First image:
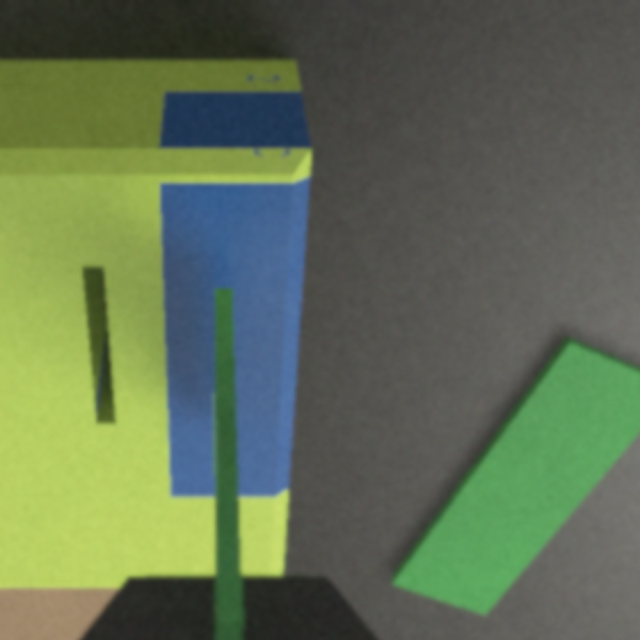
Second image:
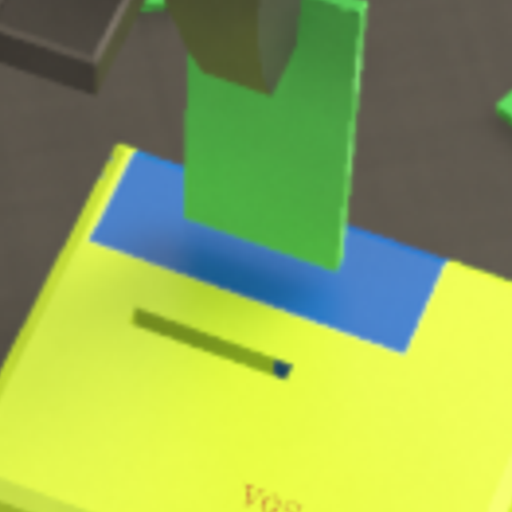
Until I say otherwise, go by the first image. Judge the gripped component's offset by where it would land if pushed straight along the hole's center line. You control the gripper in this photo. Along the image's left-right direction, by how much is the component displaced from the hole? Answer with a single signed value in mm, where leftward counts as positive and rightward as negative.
-15.1 mm
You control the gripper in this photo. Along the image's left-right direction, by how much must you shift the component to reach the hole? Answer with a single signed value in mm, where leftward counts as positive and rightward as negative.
+15.1 mm
